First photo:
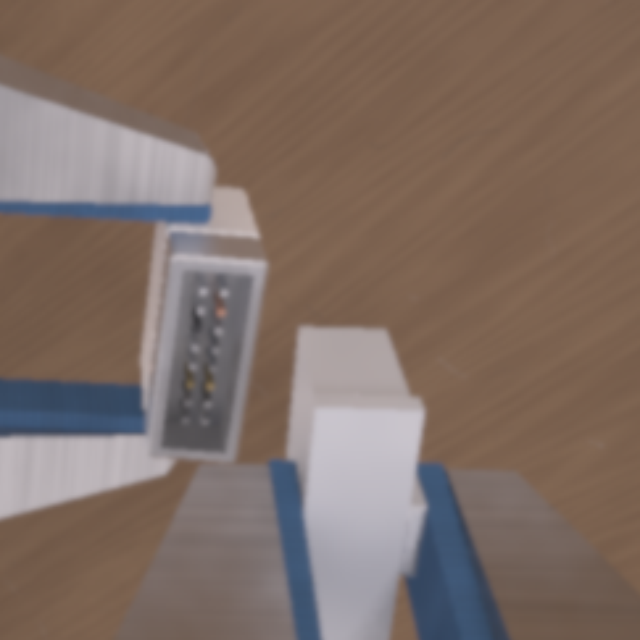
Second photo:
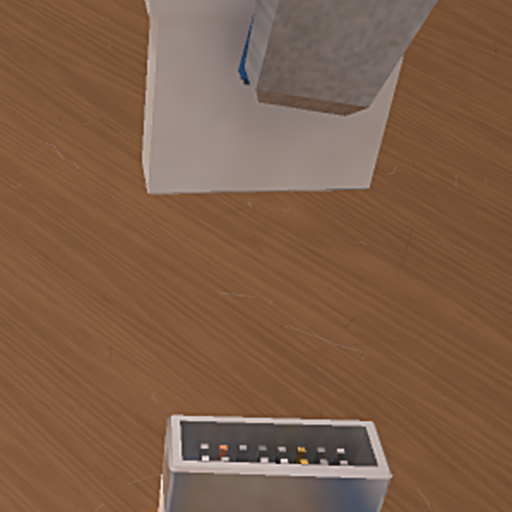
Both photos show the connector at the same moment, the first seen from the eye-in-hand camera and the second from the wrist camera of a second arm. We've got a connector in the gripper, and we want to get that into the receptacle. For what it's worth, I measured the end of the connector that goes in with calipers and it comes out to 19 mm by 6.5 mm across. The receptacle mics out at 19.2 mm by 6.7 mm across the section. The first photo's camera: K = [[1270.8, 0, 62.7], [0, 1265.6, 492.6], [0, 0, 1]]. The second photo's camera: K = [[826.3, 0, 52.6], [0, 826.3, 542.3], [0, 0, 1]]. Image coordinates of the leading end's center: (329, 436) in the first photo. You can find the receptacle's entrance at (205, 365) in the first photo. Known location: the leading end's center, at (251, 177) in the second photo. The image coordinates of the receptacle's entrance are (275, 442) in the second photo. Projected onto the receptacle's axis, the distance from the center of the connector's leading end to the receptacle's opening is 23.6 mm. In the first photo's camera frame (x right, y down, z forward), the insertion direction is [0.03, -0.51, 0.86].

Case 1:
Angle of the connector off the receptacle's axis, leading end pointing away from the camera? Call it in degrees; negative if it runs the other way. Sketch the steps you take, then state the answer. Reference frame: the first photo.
Leading end at (329, 436)
10 mm back along its center line: (343, 500)
If it were straight, that would be at (350, 500)
The difference has a component of 1.9 px closer to the camera
At about 11.57 px/mm, that's 1.9 / 11.57 = 0.2 mm
Its tail end leans asin(0.2 / 10) = 1° that way, so its leading end points farther from the camera
Final answer: 1
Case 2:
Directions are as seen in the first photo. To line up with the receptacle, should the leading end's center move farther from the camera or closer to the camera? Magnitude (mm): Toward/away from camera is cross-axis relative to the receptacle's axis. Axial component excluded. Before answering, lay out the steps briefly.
The first photo: leading end at (329, 436), receptacle at (205, 365)
The second photo: leading end at (251, 177), receptacle at (275, 442)
Let g be the gap along the axis, d the offset away from the first photo's camera, and s the offset to the right in the first photo
s ≈ 8.9 mm
In the first photo it looks 7.3 mm out along the axis: 0.42 g + 0.9 d - 0.08 s = 7.3
In the second photo it looks 22.6 mm out along the axis: 0.8 g + 0.34 d + 0.49 s = 22.6
Solving: g = 23.7 mm, d = -2.2 mm
Final answer: Farther, 2.2 mm
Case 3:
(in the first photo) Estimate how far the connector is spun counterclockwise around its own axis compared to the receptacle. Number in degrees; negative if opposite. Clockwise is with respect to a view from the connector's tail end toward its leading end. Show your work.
Across its leading end, its midline runs from (288, 435) to (370, 438)
Matched to the receptacle, that would run from (288, 432) to (370, 441)
So it's rolled about 4° counterclockwise
Final answer: 4
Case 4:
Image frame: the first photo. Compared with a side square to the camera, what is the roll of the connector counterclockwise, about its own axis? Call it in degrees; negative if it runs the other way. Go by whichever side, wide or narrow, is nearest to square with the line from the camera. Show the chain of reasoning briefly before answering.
Across its leading end, its midline runs from (288, 435) to (370, 438)
Square to the camera, that would run from (288, 445) to (370, 427)
So it's rolled about 16° clockwise
Final answer: -16
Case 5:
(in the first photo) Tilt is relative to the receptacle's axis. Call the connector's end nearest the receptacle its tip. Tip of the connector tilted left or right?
Right
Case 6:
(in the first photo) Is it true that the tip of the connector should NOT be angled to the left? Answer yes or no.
no
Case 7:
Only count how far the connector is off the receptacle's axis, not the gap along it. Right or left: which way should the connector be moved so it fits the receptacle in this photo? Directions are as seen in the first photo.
left
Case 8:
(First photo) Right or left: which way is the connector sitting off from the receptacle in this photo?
right
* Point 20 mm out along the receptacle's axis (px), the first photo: (222, 464)
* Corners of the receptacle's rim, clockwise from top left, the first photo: (183, 269), (254, 275), (226, 453), (160, 448)
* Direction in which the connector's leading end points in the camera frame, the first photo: [0.08, -0.50, 0.86]
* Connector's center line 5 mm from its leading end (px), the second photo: (260, 117)
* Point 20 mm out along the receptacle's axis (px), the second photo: (315, 255)
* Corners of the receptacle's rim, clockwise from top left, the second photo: (179, 420), (365, 426), (378, 467), (182, 460)
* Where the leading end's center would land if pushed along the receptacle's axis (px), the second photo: (219, 398)
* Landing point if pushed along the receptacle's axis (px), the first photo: (291, 321)
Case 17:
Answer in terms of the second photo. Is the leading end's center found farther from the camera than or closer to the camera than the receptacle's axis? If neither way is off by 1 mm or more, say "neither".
Farther
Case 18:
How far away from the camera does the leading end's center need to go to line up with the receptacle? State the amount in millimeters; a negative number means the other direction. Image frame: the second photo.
-6.4
